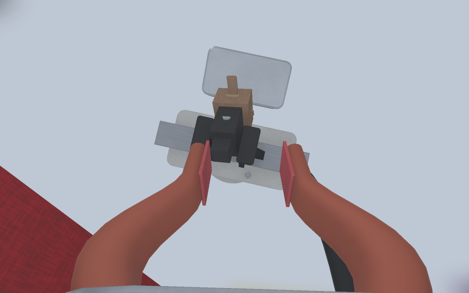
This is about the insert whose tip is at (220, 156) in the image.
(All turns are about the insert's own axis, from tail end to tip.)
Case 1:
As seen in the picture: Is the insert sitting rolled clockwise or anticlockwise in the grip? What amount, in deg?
11.5° anticlockwise
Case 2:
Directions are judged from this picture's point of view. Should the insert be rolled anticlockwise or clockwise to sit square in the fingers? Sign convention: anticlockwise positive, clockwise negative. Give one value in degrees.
-11.5
